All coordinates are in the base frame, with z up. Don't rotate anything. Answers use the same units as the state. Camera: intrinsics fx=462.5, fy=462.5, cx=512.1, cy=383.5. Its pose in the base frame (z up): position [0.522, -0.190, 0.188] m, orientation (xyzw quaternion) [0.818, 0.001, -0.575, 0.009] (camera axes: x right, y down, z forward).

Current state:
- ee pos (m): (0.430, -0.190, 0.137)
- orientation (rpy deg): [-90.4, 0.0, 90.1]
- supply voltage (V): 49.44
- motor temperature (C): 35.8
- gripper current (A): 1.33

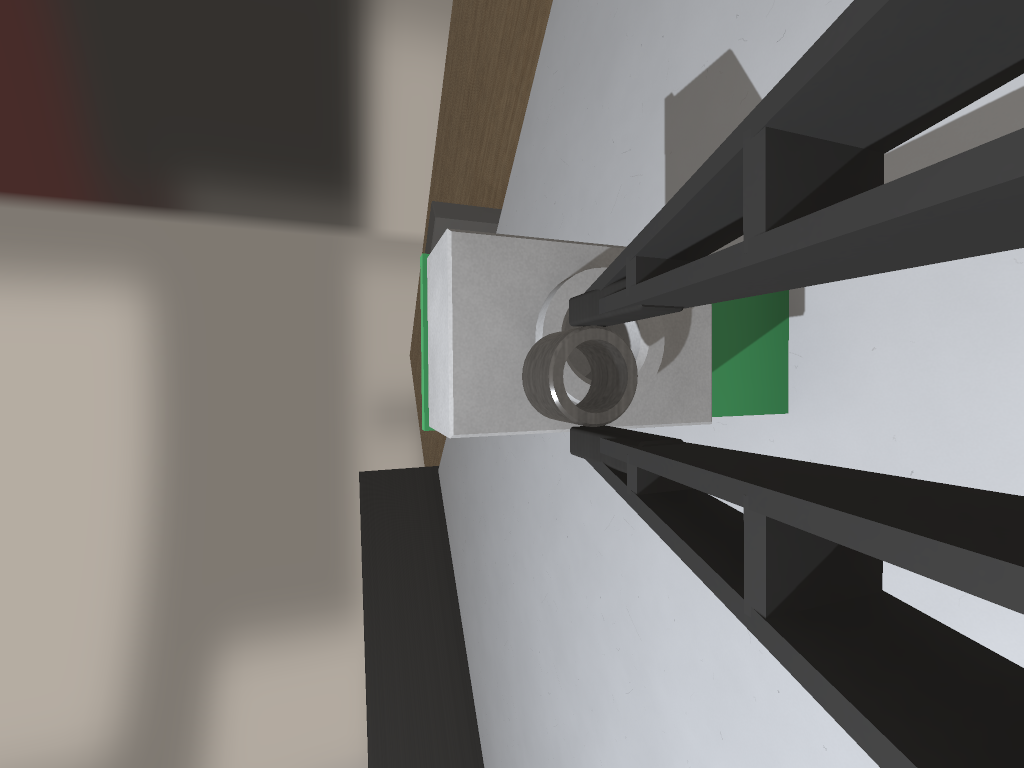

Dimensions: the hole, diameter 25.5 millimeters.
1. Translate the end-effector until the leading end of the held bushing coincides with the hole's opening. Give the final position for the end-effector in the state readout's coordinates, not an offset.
(0.419, -0.179, 0.118)
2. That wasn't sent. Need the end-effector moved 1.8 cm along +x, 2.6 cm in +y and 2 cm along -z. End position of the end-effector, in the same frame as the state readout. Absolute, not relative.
(0.448, -0.164, 0.117)
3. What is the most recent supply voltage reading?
49.44 V
